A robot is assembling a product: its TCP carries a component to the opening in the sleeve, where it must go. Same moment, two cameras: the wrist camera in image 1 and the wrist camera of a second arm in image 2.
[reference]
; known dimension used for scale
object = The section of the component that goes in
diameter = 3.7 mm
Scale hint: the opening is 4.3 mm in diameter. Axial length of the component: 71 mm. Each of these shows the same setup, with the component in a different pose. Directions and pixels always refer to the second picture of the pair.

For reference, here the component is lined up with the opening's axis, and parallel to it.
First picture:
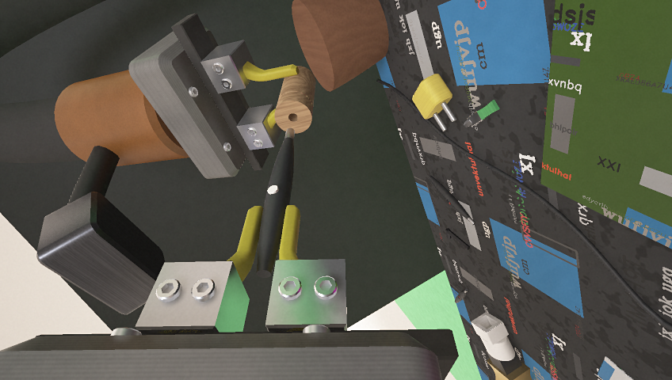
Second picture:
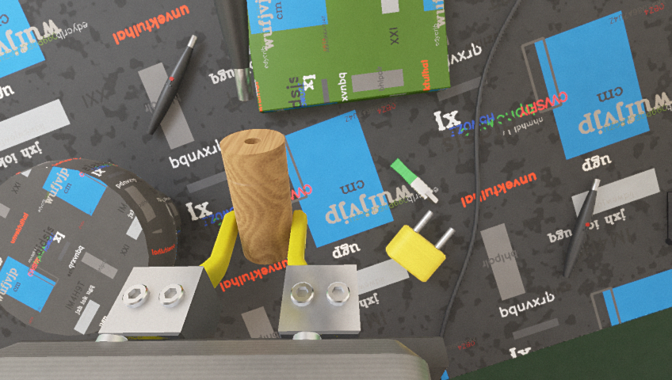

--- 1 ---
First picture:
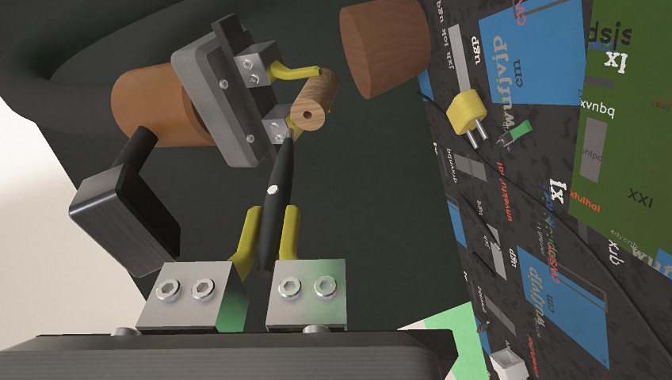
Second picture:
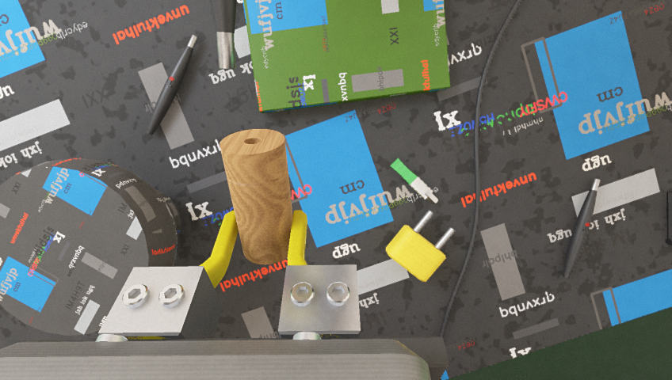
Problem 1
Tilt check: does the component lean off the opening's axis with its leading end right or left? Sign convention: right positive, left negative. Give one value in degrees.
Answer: -7
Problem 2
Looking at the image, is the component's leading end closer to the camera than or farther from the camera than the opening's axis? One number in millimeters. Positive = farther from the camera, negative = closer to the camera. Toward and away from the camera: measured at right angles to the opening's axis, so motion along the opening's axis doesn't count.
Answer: -1.1
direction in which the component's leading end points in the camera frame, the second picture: [-0.07, 0.92, 0.38]

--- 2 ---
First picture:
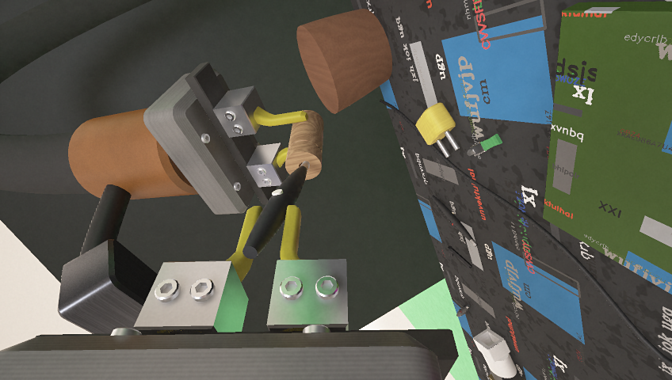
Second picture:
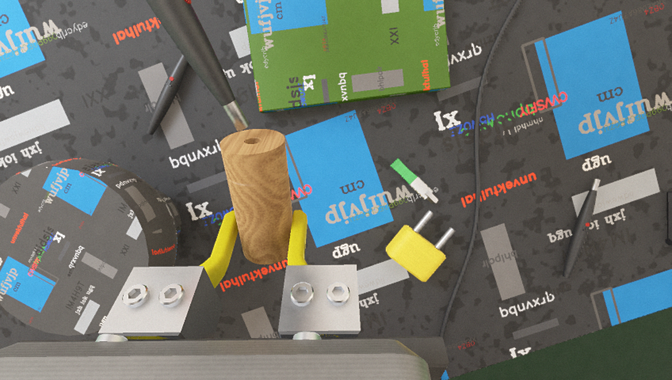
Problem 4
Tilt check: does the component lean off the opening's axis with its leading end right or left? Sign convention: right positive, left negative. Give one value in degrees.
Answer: 20
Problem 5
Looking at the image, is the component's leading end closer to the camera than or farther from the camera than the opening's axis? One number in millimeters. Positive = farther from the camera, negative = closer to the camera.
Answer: 3.1
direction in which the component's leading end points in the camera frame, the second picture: [0.37, 0.77, 0.52]

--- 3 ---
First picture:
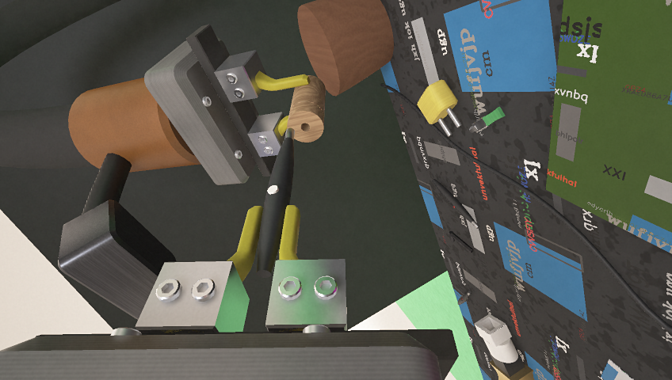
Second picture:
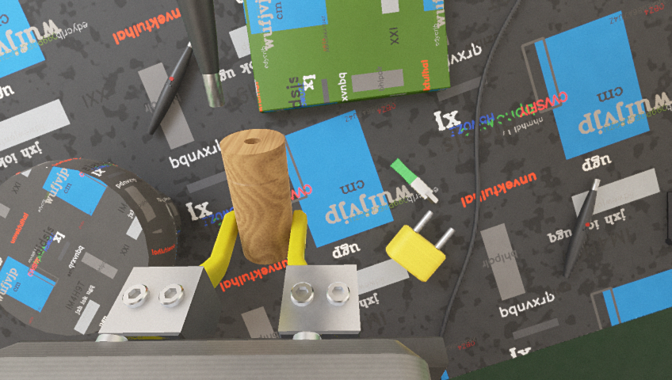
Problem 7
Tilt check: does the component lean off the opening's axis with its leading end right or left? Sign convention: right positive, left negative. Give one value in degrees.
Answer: 0
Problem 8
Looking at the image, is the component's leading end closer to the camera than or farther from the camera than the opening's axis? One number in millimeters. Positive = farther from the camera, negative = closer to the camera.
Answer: -1.7
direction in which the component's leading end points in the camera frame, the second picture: [0.01, 0.85, 0.53]
